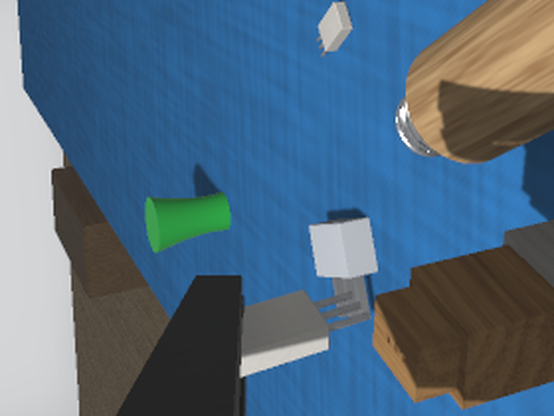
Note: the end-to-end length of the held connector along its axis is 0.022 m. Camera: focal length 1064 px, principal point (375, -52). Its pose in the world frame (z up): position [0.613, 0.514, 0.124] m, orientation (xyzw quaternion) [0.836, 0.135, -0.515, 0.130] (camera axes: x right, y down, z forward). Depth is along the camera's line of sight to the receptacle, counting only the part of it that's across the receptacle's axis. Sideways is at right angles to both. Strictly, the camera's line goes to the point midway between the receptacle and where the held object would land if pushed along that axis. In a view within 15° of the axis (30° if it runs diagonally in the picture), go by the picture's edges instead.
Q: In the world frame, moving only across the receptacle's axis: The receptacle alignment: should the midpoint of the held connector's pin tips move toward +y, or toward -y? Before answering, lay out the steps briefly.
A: Move toward the bottom of the picture ≈ 6.8 mm, along [0.70, -0.71, 0.00]
Move away from the viewer ≈ 20.0 mm, along [-0.71, -0.70, 0.00]
y: 6.8 × -0.71 + 20.0 × -0.7 = -18.8 mm
So: -y
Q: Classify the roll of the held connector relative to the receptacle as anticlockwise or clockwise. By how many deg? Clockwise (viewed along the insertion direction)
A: 0 degrees
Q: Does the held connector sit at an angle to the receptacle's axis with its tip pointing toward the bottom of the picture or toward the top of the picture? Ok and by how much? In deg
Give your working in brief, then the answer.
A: Tip at (360, 305)
10 mm back along its center line: (291, 325)
If it were straight, that would be at (291, 322)
The difference has a component of 3.8 px toward the bottom of the picture
At about 7.95 px/mm, that's 3.8 / 7.95 = 0.5 mm
Its tail end leans asin(0.5 / 10) = 3° that way, so its tip points toward the top of the picture
So: up, 3 degrees
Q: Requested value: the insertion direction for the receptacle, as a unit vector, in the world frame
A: [0.00, 0.00, -1.00]
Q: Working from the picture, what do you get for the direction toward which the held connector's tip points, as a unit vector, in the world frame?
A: [-0.01, 0.06, -1.00]
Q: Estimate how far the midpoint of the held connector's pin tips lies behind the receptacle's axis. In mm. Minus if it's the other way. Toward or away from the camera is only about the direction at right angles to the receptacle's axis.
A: -20.0
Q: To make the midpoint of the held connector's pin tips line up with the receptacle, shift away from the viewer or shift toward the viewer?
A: away
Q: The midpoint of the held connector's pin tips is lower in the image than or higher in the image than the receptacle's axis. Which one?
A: higher
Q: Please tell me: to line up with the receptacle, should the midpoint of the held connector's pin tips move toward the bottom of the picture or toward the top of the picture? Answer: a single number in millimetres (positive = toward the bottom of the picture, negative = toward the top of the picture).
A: 6.8
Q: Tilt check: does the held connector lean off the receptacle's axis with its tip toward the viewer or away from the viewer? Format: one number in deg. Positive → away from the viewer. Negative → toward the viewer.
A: -2
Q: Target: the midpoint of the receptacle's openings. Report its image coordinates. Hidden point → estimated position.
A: (394, 347)
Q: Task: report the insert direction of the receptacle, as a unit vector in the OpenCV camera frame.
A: [0.90, -0.08, 0.44]
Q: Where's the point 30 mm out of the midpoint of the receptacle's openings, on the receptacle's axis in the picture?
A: (207, 398)
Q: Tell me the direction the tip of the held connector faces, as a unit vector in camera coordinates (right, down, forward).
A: [0.90, -0.14, 0.42]
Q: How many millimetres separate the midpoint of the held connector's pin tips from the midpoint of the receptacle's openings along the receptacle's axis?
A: 12.2 mm
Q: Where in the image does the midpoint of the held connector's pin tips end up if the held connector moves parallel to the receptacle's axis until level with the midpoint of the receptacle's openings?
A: (437, 285)
